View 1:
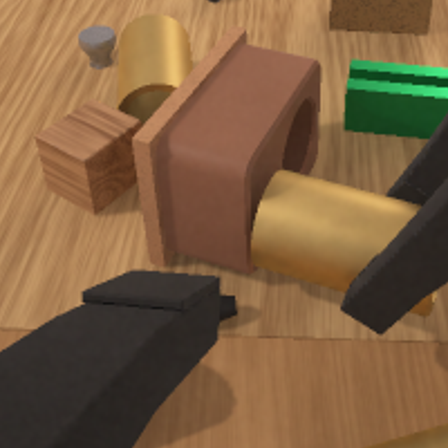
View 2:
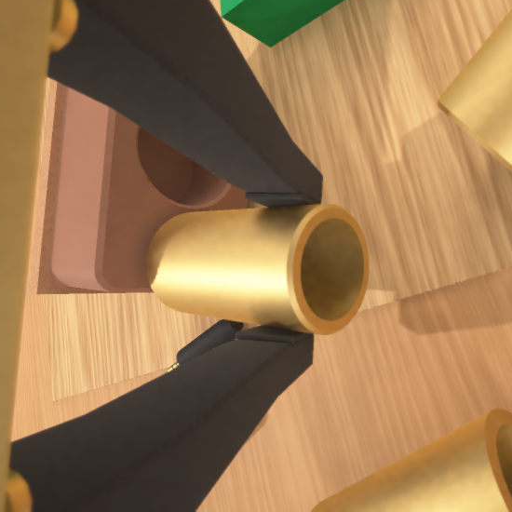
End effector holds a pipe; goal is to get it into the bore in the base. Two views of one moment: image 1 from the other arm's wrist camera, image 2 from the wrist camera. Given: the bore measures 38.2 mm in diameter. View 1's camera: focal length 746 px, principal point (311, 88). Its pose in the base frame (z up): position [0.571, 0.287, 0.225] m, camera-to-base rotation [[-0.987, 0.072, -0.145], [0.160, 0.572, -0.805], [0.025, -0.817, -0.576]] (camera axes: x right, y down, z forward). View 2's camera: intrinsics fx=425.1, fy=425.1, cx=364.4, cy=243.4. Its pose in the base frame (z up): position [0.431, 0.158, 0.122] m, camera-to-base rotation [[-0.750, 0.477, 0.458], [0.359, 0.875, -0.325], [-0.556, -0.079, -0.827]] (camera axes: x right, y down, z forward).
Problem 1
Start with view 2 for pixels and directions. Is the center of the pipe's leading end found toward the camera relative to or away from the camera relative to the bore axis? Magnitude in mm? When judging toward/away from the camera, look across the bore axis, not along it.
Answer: toward, 5.9 mm
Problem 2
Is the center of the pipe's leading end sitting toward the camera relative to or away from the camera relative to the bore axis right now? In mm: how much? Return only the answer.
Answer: toward, 5.9 mm
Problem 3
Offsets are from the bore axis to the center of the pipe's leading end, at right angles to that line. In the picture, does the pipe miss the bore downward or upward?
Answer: It misses downward in the picture.
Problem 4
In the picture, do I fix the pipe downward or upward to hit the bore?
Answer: Fix it upward in the picture.
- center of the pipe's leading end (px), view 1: (270, 217)
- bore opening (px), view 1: (299, 145)
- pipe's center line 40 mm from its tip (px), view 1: (375, 247)
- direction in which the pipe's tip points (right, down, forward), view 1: [-0.94, -0.21, 0.26]
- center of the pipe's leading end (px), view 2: (195, 262)
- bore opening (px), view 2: (191, 153)
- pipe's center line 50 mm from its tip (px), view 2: (298, 267)
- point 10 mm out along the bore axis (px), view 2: (208, 149)
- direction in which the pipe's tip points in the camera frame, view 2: [-0.83, 0.00, 0.56]
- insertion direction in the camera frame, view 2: [-0.83, 0.00, 0.56]
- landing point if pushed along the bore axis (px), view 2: (189, 262)
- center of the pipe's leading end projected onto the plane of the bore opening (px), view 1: (261, 215)
